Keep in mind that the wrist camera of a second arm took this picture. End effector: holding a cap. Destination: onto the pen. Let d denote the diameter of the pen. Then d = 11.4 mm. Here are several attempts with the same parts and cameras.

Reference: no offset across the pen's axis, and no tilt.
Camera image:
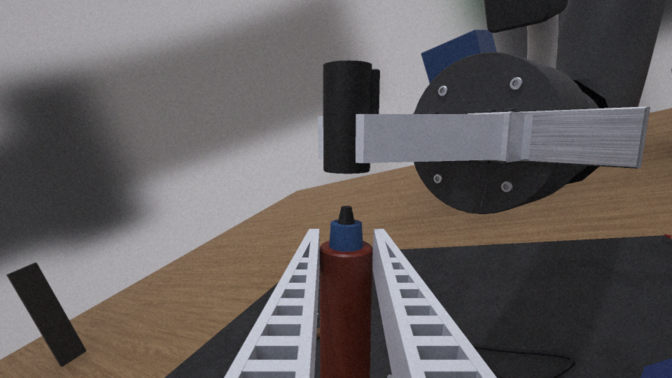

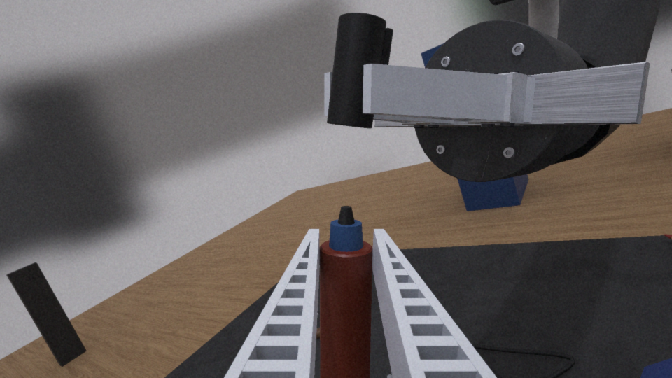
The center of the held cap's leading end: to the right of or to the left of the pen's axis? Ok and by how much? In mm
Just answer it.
0.7 mm right
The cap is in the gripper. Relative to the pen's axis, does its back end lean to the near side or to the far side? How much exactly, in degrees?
0 degrees
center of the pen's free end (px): (346, 206)
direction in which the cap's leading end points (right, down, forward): [-0.12, 0.98, 0.18]

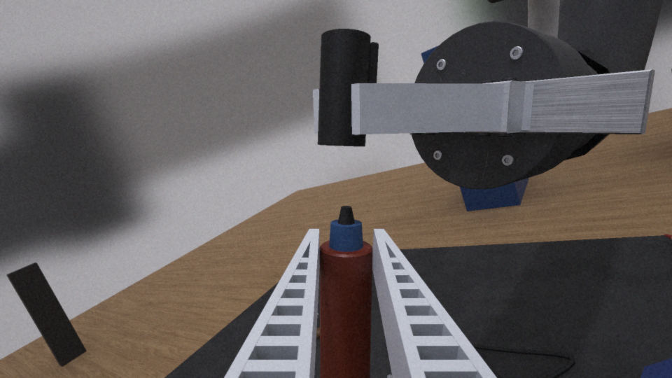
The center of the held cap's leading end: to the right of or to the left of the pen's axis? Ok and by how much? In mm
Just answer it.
1.7 mm left
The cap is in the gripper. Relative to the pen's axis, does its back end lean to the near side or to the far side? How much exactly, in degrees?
3 degrees to the far side
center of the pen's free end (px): (346, 206)
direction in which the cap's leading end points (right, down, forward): [-0.04, 0.99, 0.12]

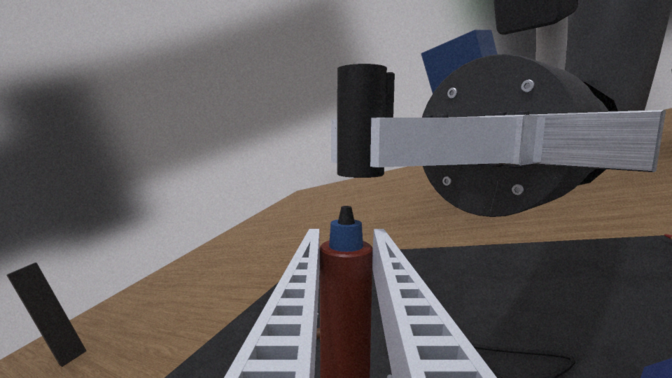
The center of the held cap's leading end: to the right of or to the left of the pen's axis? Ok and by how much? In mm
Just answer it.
4.4 mm right
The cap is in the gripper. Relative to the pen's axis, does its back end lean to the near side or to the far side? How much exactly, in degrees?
0 degrees
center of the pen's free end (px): (346, 206)
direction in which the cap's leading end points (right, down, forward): [0.00, 0.99, 0.17]

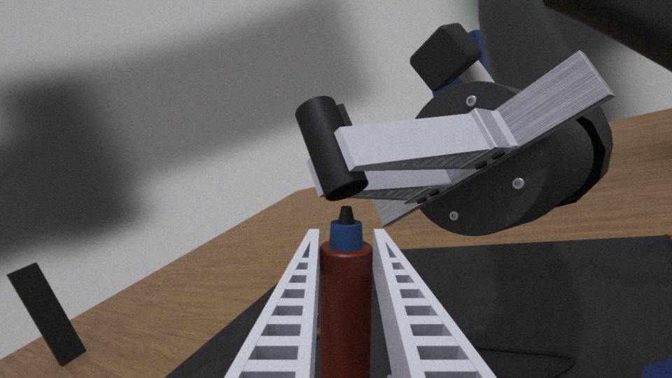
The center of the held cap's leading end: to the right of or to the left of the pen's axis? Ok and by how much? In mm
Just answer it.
0.3 mm right
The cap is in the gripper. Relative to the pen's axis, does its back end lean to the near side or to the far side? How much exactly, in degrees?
28 degrees to the far side
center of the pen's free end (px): (346, 206)
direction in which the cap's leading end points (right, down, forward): [0.33, 0.89, -0.31]

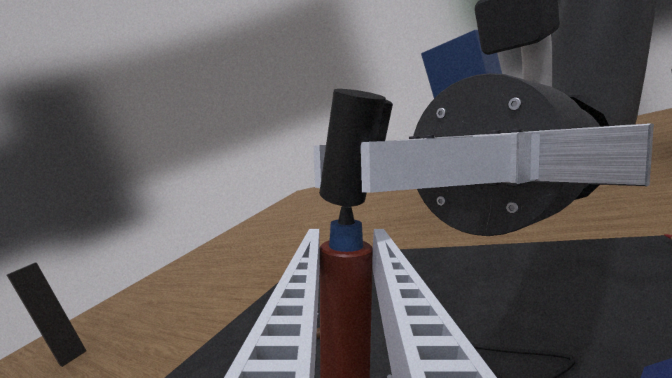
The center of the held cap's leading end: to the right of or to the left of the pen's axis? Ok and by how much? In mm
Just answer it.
1.4 mm left
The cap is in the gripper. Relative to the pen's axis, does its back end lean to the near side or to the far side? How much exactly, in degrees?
13 degrees to the near side
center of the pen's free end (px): (346, 206)
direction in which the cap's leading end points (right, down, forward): [-0.14, 0.91, 0.39]

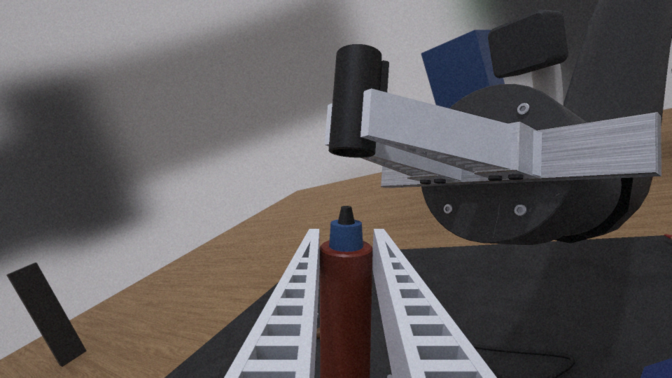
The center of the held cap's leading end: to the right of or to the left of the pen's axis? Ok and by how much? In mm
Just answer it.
1.6 mm right
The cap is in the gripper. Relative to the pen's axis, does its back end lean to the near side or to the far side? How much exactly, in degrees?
15 degrees to the far side
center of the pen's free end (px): (346, 206)
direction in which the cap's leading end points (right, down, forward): [-0.08, 0.99, -0.09]

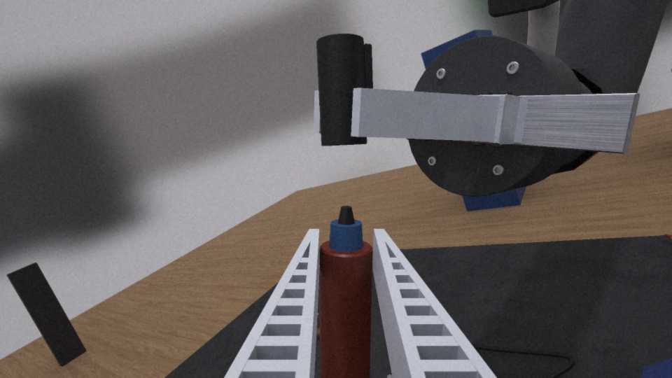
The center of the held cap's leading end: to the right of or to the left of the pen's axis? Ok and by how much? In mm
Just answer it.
0.9 mm left
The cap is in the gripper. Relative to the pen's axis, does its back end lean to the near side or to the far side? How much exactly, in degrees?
2 degrees to the far side
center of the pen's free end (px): (346, 206)
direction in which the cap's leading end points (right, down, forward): [0.05, 0.99, 0.13]
